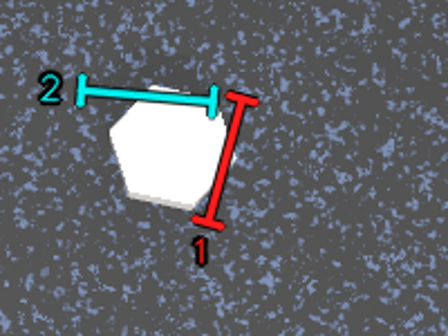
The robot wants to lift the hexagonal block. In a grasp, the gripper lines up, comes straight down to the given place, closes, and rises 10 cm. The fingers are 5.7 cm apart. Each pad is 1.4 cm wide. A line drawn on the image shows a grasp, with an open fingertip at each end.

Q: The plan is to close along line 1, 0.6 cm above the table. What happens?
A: It slips out as the fingers close.
